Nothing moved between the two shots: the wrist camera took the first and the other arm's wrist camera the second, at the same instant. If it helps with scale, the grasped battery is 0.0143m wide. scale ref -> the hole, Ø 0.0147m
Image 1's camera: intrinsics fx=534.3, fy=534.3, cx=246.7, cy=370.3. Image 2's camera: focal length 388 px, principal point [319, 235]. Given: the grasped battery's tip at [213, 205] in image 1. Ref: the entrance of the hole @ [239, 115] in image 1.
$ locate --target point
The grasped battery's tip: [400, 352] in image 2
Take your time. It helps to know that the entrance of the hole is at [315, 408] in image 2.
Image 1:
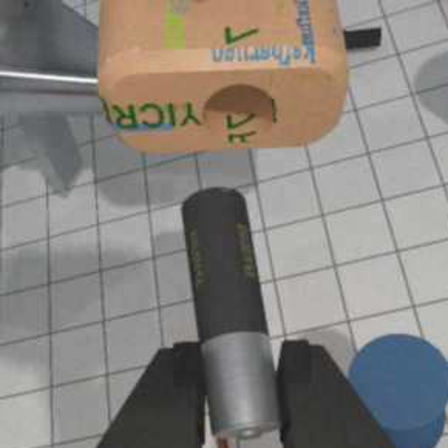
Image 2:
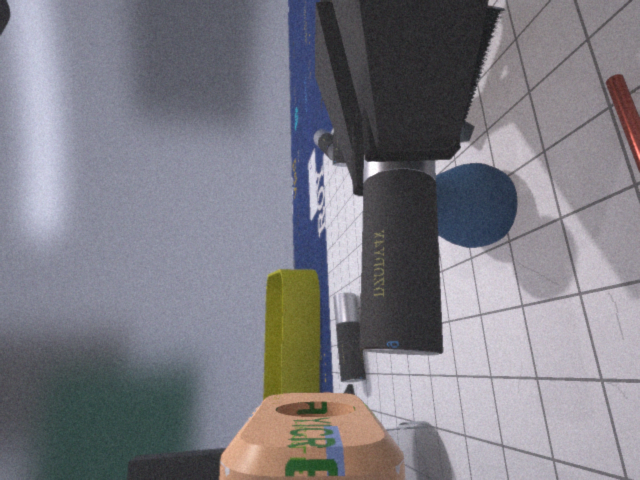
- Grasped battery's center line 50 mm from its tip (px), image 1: [248, 431]
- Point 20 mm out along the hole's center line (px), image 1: [246, 199]
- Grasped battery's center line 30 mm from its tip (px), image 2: [399, 195]
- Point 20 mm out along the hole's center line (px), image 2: [315, 298]
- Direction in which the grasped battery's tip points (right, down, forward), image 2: [-0.06, 0.94, -0.32]
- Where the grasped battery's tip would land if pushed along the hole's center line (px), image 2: [403, 414]
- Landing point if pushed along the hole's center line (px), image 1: [211, 168]
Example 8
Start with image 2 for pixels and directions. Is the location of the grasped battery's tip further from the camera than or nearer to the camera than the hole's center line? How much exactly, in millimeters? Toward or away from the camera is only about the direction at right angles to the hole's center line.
Nearer, 5 mm
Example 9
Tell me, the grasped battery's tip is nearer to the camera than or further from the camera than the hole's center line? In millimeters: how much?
Nearer, 5 mm
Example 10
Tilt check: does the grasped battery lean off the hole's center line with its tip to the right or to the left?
Left
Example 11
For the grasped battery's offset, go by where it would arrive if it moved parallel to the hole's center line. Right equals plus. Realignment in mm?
-15 mm
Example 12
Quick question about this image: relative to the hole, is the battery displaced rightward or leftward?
It's displaced rightward.
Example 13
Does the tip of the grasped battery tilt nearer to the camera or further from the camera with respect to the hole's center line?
Nearer
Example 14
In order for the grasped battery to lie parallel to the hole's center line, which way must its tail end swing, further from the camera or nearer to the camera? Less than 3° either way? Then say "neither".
Nearer
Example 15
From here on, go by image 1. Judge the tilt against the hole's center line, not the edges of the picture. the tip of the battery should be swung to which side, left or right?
right
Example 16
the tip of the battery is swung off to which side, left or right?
left
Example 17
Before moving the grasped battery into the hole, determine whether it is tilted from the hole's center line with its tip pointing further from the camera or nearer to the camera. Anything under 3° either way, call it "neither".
Nearer
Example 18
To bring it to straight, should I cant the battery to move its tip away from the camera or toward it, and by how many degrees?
Tip away from the camera, 4.0°
